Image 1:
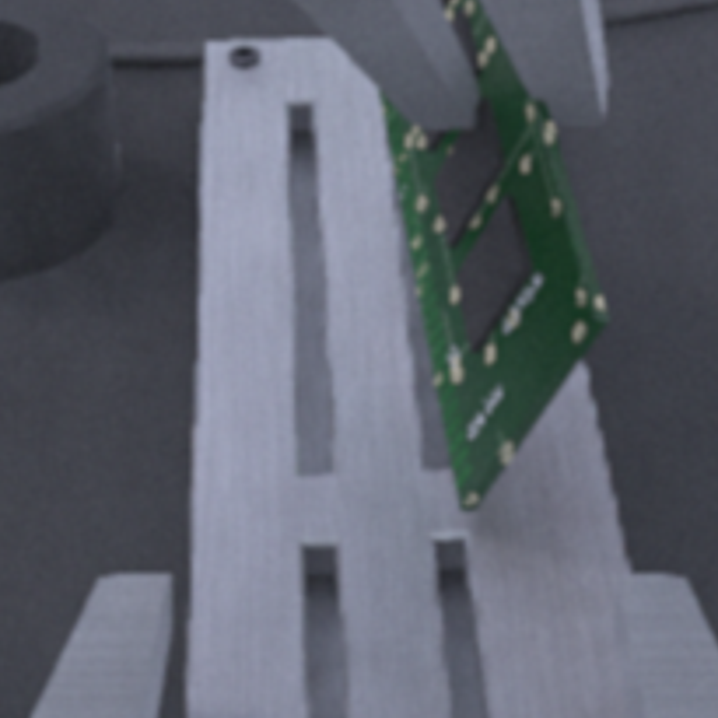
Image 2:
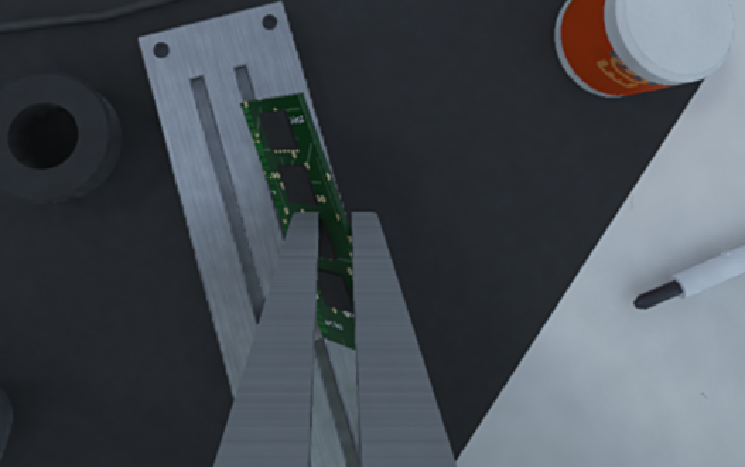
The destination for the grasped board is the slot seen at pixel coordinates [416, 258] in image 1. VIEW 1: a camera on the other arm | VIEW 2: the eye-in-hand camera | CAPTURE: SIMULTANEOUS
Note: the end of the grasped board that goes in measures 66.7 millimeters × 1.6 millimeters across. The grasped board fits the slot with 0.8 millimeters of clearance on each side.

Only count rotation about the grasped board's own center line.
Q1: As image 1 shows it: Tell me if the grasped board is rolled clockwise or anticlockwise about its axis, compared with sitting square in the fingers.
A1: anticlockwise
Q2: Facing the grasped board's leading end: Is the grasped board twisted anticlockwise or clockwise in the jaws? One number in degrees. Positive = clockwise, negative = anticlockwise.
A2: 23
